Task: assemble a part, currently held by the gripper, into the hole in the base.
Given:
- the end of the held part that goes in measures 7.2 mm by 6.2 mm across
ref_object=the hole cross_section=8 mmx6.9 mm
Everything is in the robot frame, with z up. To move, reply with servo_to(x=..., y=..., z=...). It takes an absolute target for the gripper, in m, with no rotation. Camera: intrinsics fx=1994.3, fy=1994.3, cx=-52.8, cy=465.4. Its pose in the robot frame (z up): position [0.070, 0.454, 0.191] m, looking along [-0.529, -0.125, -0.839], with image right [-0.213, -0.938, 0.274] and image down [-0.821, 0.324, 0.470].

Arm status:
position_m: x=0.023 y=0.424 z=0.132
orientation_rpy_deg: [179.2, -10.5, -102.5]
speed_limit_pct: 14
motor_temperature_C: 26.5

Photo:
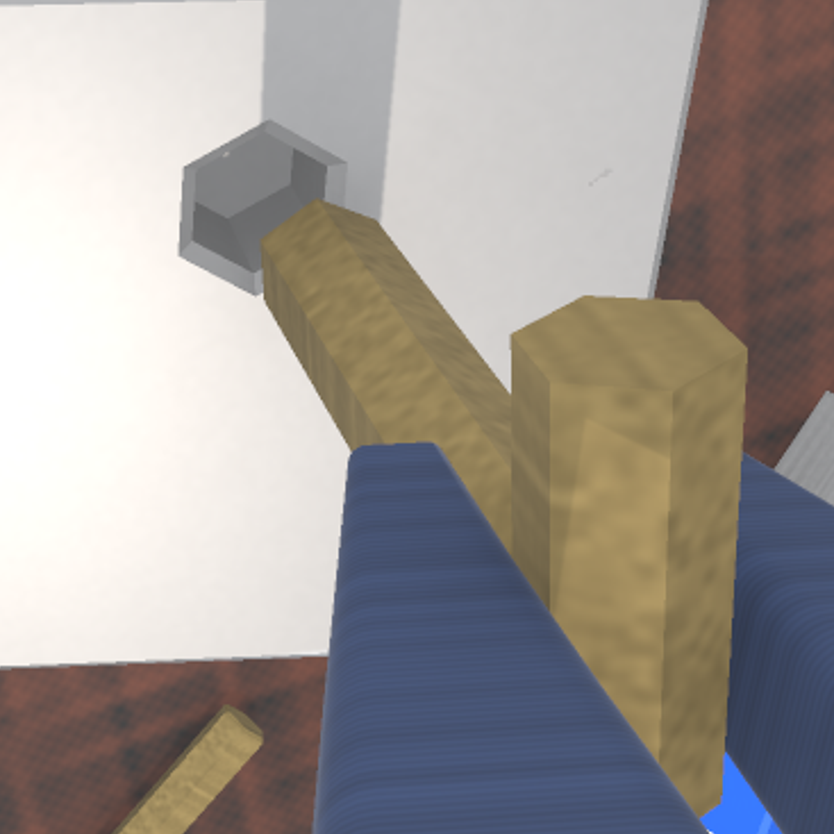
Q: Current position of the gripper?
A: x=0.023 y=0.424 z=0.132

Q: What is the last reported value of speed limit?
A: 14%
